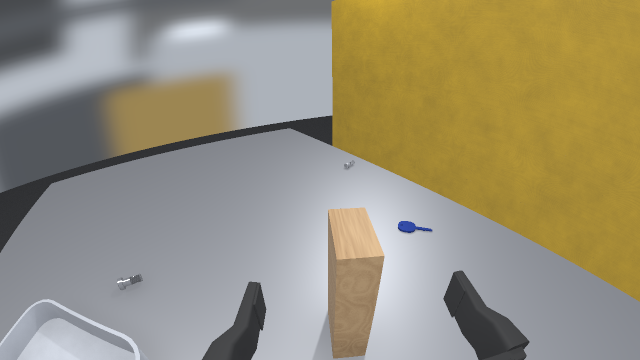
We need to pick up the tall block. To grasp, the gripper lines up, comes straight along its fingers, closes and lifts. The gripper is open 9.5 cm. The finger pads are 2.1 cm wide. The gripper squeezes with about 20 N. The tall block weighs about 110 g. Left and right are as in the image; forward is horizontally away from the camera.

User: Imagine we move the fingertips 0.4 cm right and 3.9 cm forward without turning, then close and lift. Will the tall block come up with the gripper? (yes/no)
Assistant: yes

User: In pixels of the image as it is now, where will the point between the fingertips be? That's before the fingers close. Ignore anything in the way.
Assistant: [358, 246]

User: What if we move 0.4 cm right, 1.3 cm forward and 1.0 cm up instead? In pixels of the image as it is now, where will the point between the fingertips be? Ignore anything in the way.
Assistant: [366, 262]

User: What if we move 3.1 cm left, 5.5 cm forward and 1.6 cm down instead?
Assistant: [304, 251]

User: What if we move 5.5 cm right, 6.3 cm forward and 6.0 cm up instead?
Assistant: [438, 139]

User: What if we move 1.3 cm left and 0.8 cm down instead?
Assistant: [334, 305]
